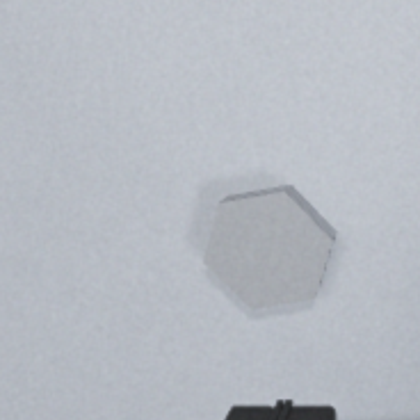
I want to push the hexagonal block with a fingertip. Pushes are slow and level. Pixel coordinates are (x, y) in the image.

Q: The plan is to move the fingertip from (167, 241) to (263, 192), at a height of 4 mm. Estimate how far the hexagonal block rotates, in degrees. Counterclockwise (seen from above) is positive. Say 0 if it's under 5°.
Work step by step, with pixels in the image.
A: In the image, it goes mostly right.
The center of mass is at (271, 247).
The push's line passes above the center of mass.
Pushing right, above the center of mass, turns it clockwise.
Answer: -27
